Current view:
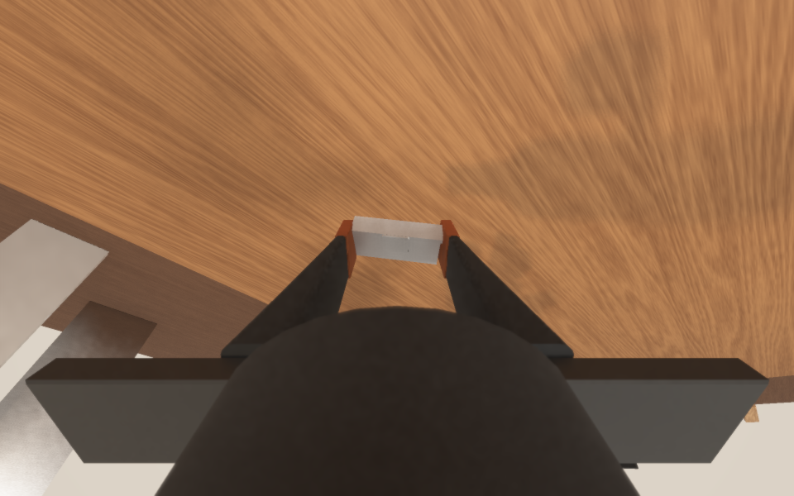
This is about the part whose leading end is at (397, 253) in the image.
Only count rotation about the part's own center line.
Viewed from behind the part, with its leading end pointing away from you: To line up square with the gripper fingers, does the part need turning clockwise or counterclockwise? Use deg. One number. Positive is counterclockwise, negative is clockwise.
8
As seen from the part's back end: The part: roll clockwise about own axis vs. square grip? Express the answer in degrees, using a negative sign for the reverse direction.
8
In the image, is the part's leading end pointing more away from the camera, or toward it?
Away
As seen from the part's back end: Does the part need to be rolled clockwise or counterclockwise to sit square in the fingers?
Counterclockwise
